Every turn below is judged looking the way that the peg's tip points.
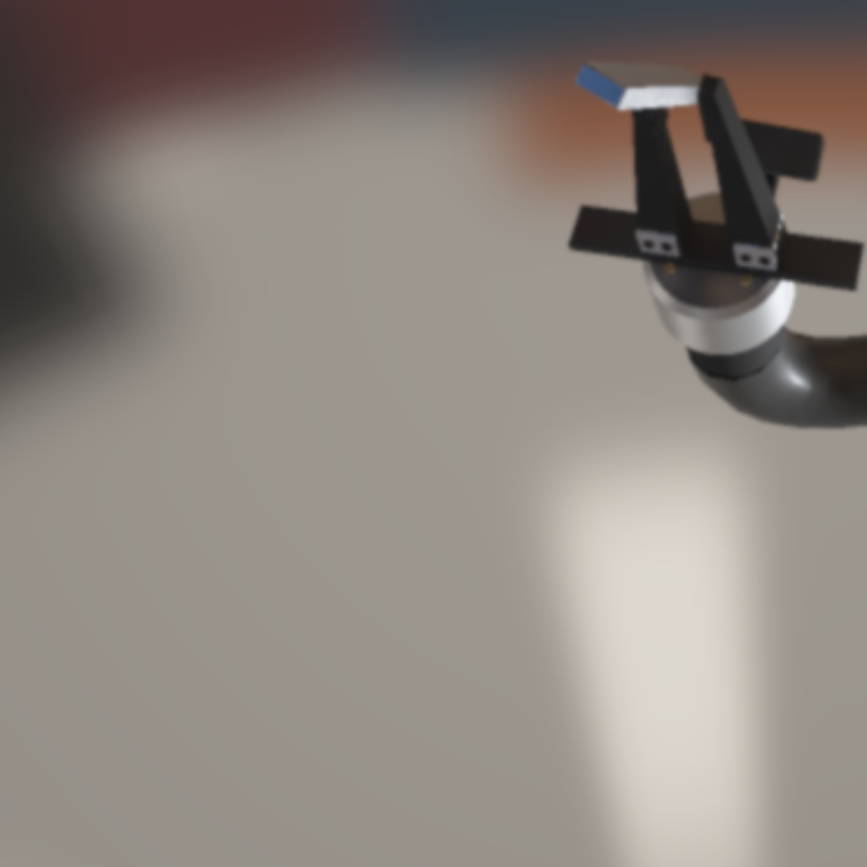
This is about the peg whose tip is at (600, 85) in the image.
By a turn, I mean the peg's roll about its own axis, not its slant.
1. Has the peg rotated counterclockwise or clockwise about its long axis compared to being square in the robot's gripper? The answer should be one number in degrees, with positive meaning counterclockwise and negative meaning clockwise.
23
